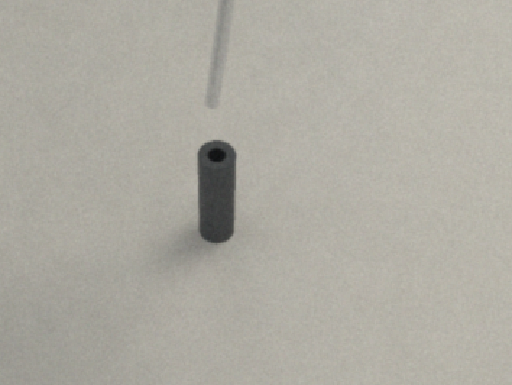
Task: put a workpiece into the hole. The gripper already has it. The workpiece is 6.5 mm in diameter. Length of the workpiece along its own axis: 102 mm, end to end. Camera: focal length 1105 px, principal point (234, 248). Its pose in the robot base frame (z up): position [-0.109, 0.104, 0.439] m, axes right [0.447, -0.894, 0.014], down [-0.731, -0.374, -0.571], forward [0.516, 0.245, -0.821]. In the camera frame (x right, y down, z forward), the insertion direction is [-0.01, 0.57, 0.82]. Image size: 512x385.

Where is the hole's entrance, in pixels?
(216, 154)
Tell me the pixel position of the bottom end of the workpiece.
(211, 102)
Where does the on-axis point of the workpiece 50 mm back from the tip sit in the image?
(224, 21)
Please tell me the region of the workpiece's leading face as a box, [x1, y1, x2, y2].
[204, 97, 219, 108]
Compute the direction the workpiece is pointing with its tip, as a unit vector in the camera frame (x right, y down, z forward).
[-0.11, 0.52, 0.85]
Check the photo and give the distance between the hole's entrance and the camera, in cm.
49.7 cm
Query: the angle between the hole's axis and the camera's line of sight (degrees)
40°
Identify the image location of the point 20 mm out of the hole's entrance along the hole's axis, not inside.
(216, 125)
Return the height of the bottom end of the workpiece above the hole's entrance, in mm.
29.6 mm
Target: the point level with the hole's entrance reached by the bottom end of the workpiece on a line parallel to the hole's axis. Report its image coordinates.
(212, 147)
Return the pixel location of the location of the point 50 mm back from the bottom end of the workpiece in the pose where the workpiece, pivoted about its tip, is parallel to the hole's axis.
(211, 15)
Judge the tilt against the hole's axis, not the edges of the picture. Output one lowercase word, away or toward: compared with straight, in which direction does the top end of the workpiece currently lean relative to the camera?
toward
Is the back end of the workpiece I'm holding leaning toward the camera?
Yes.
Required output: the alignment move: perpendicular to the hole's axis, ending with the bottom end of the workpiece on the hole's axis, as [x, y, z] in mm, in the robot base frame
[-2.7, -3.8, 0.0]
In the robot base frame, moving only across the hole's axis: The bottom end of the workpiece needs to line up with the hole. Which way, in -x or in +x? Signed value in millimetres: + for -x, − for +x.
2.7
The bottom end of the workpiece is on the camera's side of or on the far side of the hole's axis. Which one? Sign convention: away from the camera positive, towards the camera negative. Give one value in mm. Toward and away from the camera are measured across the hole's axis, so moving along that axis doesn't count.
4.1
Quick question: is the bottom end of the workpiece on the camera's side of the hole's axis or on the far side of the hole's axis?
far side
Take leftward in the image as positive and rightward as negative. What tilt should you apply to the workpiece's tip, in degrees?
-6°
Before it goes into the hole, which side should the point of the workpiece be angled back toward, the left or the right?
It should be angled back toward the right.
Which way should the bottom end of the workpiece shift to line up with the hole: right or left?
right
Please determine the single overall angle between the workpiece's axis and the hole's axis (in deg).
6°
